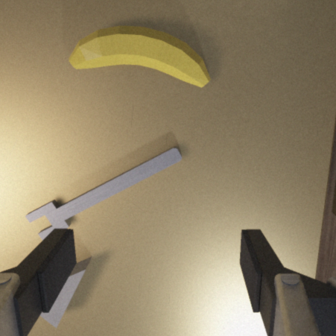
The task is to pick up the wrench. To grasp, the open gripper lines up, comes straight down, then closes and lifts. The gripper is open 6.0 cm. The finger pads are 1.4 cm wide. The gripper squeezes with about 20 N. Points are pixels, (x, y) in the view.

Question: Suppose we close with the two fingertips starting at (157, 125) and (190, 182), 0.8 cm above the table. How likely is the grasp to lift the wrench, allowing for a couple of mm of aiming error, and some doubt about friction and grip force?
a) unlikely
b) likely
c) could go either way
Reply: c
